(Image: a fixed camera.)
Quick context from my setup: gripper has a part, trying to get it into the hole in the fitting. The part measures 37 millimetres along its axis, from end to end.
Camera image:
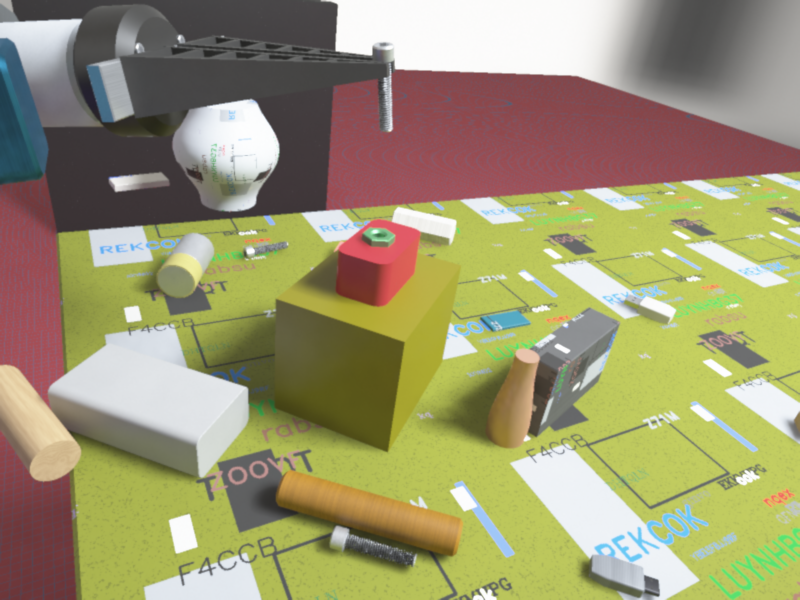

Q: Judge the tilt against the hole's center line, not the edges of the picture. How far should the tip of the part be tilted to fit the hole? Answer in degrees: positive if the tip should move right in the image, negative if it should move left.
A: -8°

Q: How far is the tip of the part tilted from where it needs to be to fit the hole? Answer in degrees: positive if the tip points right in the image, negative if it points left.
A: +8°

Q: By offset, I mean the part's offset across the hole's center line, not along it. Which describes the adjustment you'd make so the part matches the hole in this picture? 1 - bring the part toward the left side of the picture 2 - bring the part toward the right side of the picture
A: 2

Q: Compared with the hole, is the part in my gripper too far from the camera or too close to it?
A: It's too close to the camera.

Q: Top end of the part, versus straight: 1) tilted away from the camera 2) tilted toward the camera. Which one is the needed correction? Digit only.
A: 1

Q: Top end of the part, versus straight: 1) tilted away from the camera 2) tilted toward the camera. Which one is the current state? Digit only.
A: 2

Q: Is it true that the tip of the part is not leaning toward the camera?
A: Yes
